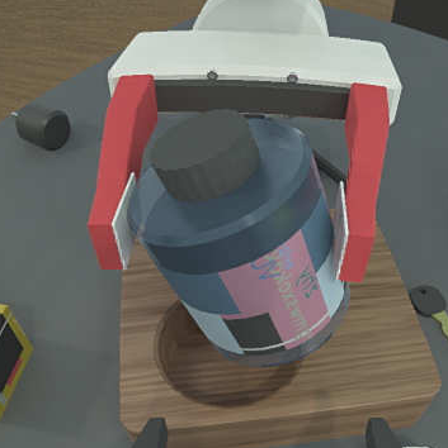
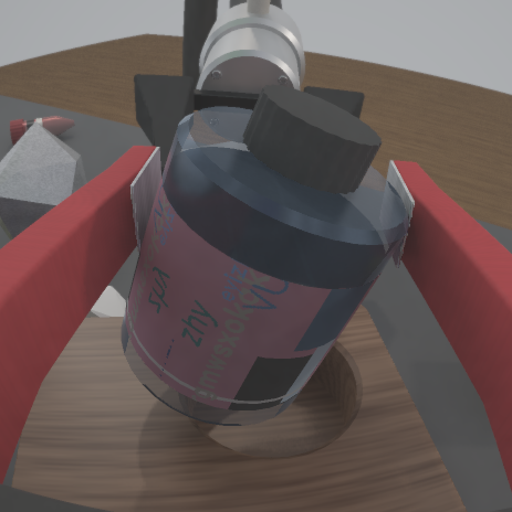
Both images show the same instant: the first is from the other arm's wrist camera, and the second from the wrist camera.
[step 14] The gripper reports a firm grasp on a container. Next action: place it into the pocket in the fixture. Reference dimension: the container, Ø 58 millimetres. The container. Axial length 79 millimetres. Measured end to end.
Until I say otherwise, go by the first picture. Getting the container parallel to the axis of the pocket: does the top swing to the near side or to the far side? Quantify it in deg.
1° to the far side
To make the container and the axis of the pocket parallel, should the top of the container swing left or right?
right
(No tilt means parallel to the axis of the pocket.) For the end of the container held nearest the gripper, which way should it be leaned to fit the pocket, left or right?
right
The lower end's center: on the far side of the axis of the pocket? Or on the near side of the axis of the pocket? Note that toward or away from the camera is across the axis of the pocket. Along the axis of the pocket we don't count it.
far side
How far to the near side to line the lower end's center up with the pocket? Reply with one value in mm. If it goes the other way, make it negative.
+3.8
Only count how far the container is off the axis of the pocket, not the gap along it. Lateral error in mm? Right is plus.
18.3 mm
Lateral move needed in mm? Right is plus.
-18.3 mm
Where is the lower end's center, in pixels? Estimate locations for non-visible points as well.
(276, 304)
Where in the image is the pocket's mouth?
(229, 339)
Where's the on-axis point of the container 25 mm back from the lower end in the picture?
(256, 262)
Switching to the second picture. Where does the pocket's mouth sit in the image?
(270, 379)
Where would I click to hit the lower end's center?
(213, 348)
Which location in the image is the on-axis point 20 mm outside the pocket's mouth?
(273, 340)
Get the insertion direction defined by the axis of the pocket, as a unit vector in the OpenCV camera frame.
[-0.08, 0.86, 0.50]
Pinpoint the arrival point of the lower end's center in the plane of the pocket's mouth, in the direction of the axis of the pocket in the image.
(216, 386)
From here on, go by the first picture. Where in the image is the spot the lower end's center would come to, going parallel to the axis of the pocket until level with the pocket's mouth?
(273, 333)
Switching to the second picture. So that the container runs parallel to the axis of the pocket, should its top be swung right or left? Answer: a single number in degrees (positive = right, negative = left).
-19
